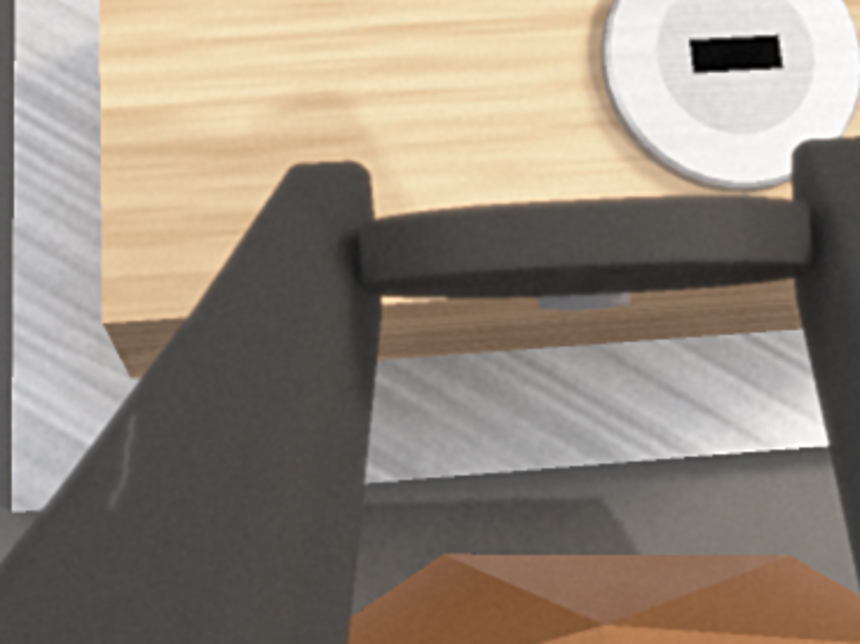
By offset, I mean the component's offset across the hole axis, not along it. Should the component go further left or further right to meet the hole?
right
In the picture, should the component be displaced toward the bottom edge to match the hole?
No
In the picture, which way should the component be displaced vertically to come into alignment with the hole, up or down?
Up
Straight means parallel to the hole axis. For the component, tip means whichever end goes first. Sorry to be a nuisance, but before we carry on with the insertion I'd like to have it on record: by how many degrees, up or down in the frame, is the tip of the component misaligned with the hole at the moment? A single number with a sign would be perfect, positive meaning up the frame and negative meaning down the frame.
+4.2°
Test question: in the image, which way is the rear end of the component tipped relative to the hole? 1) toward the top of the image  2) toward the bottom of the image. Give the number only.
2
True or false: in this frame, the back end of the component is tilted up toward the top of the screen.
False
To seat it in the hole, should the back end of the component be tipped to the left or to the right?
right
